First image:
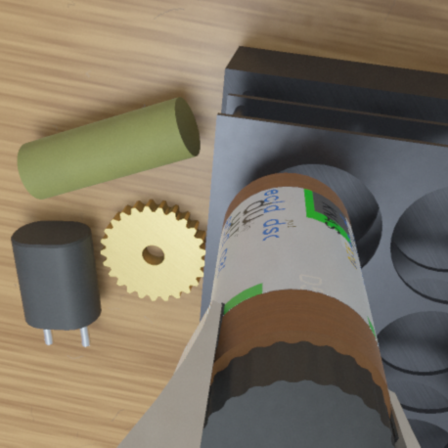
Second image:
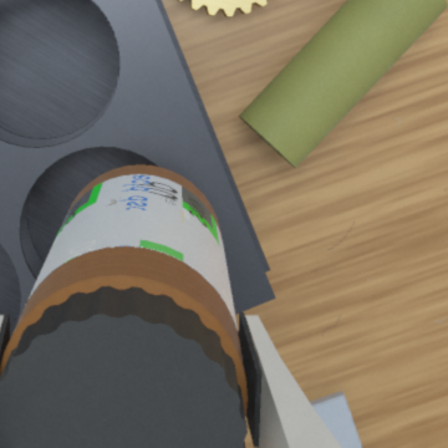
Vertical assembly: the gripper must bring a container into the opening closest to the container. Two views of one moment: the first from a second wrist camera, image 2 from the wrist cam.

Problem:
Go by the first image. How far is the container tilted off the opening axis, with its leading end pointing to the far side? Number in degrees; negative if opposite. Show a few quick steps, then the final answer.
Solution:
Leading end at [286, 229]
50 mm back along its center line: [289, 315]
If it were straight, that would be at [270, 320]
The difference has a component of 6.7 px to the near side
At about 3.2 px/mm, that's 6.7 / 3.2 = 2.1 mm
Its back end leans asin(2.1 / 50) = 2° that way, so its leading end points to the far side
Answer: 2
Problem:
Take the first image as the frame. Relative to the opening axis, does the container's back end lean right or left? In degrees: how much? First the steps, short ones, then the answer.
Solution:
Leading end at [286, 229]
50 mm back along its center line: [289, 315]
If it were straight, that would be at [270, 320]
The difference has a component of 18.4 px right
At about 3.84 px/mm, that's 18.4 / 3.84 = 4.8 mm
Its back end leans asin(4.8 / 50) = 6° that way, so its leading end points left
Answer: 6° right
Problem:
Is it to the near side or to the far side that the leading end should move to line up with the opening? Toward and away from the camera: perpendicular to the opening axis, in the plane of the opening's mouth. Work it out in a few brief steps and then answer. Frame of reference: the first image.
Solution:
The first image: leading end at [286, 229], opening at [314, 226]
The second image: leading end at [141, 240], opening at [103, 230]
Let g be the gap along the axis, d the offset away from the first image's camera, and s the offset to the right in the first image
s ≈ -9.2 mm
In the first image it looks 1.9 mm out along the axis: 0.47 g + 0.88 d + 0.04 s = 1.9
In the second image it looks 2.3 mm out along the axis: 0.21 g - 0.89 d + 0.4 s = 2.3
Solving: g = 12.1 mm, d = -3.9 mm
Answer: Far side
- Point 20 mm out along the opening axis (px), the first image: [311, 256]
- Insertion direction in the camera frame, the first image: [0.09, -0.38, 0.92]
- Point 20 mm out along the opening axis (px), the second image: [103, 247]
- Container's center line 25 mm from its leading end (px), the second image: [137, 272]
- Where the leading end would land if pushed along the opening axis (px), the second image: [140, 231]
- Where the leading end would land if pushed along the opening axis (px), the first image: [289, 212]
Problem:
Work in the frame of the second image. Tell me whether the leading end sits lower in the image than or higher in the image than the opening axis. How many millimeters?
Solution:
0.1 mm lower
